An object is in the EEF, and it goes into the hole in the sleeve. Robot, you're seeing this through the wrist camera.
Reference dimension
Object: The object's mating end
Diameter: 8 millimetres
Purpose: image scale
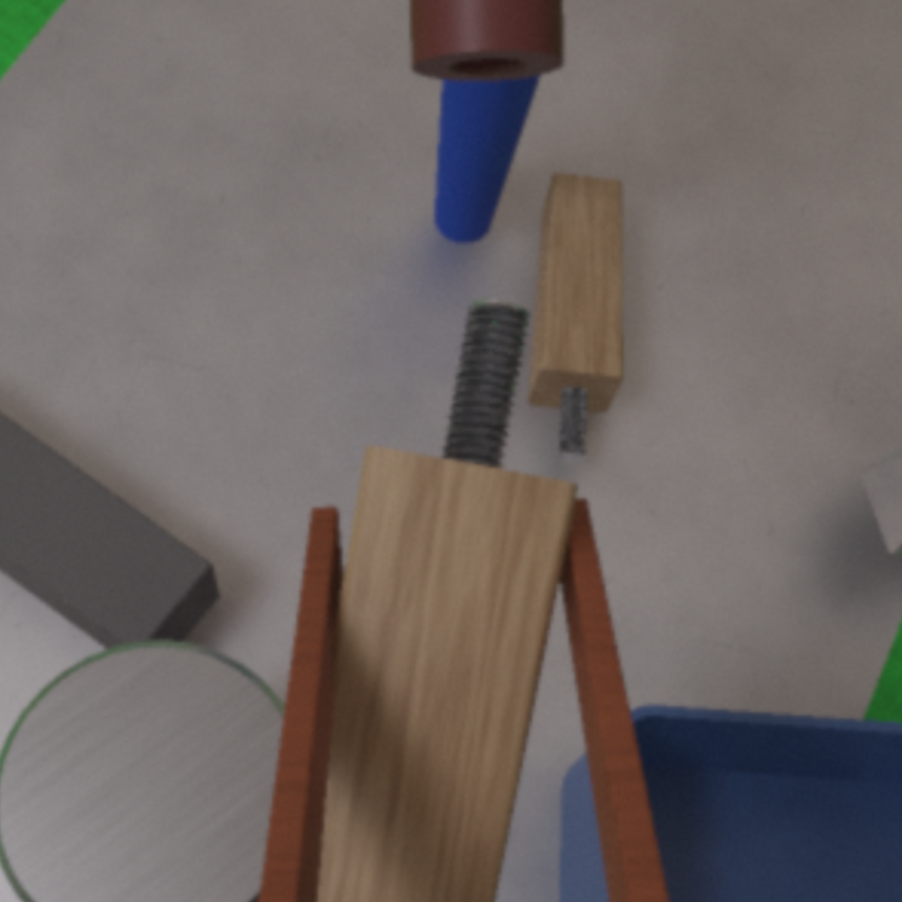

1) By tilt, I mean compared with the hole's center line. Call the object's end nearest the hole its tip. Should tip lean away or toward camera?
toward
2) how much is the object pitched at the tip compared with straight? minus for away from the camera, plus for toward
-15°
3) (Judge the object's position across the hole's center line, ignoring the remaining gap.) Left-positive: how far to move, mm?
0.7 mm
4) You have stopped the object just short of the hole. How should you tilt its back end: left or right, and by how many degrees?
Right, 12°
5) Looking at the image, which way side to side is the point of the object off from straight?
Right
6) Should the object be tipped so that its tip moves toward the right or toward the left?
Its tip should move toward the left.
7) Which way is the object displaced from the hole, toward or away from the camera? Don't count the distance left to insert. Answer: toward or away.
toward
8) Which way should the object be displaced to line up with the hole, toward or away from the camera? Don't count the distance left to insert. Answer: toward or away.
away
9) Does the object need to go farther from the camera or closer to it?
Farther from the camera, by 4.8 mm.
